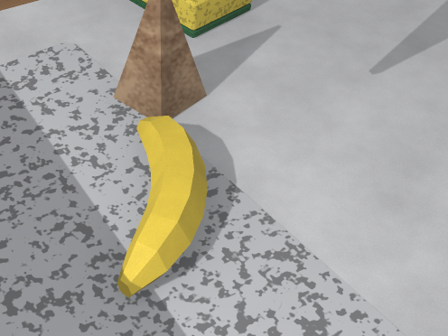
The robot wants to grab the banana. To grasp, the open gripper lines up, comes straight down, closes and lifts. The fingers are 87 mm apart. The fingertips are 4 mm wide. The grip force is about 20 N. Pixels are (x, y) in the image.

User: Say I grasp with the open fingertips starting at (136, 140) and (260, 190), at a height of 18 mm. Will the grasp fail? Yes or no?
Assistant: Yes
